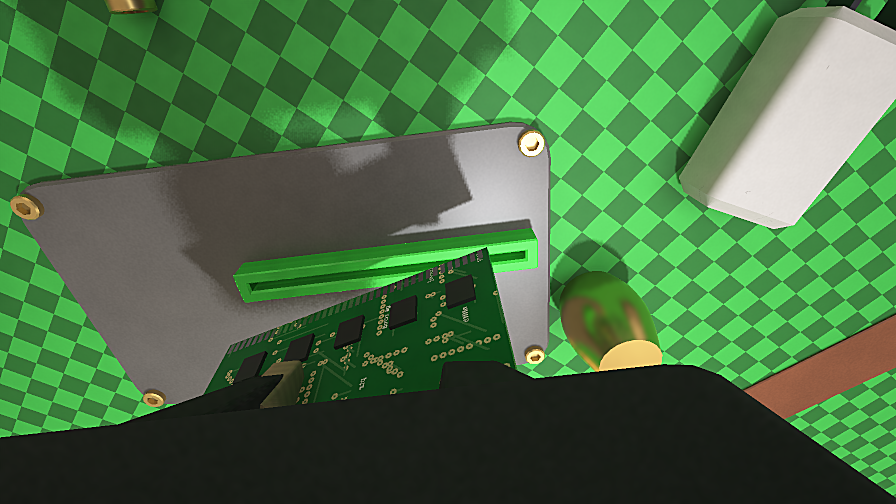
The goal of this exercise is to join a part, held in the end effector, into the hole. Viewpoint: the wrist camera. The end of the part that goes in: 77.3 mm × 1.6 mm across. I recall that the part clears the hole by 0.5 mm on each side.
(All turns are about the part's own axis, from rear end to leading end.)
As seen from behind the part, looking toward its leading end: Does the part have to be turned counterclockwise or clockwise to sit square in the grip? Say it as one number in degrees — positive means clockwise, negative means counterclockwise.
17
